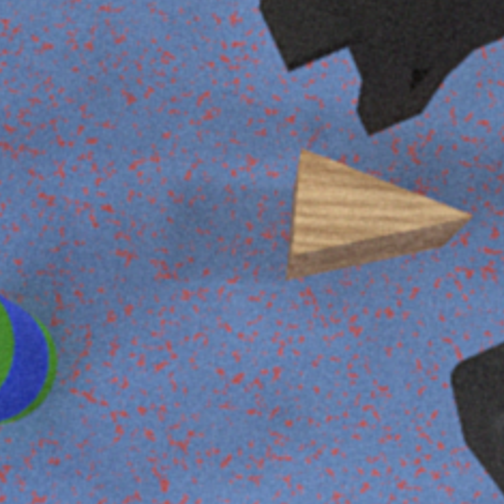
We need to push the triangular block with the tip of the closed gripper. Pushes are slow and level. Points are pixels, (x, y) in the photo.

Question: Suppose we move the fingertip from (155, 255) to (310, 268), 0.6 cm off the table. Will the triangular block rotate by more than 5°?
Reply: Yes.

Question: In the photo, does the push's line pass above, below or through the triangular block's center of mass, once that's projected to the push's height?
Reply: Below it

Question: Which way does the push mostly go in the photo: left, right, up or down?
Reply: right
